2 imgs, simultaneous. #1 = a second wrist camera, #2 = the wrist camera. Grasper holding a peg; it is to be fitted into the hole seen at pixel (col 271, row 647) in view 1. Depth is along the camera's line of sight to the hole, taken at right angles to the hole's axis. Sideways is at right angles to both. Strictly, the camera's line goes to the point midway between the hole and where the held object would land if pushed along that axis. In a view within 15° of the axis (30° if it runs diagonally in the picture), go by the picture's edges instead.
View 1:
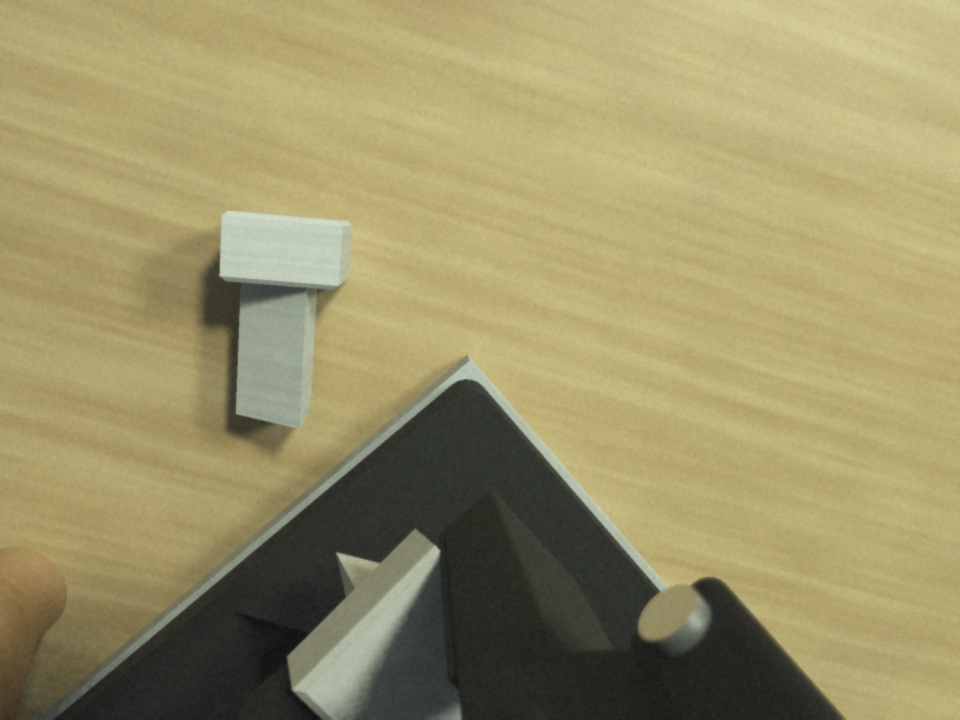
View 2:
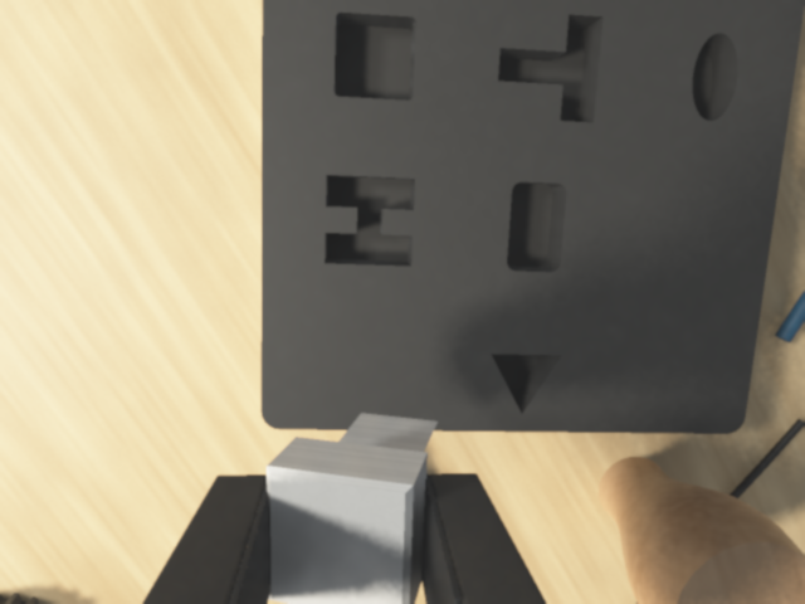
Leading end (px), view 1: (374, 592)
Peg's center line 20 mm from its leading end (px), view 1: (395, 625)
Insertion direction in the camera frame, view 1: [-0.08, -0.18, 0.98]
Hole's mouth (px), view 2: (524, 374)
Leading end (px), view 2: (398, 438)
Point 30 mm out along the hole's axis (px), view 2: (560, 412)
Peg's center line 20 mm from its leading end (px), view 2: (375, 478)
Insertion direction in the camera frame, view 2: [-0.08, -0.18, 0.98]
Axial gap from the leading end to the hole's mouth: 33 mm
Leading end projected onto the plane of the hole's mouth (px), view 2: (390, 392)
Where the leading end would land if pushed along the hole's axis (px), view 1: (383, 522)
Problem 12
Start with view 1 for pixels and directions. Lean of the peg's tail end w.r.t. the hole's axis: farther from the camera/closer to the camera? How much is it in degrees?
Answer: 14° closer
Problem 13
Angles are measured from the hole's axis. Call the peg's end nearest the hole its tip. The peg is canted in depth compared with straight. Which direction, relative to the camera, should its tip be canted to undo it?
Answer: Toward the camera
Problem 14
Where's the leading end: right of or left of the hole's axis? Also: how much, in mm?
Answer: 17 mm right
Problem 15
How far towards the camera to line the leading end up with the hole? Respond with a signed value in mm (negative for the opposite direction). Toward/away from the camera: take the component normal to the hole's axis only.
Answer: -34
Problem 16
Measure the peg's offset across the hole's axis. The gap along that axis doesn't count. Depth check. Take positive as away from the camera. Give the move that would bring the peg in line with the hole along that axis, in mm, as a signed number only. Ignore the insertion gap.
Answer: +34
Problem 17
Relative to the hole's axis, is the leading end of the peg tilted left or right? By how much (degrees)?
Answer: 9° left
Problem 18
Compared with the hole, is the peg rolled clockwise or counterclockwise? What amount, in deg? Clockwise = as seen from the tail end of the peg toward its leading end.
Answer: 1° counterclockwise
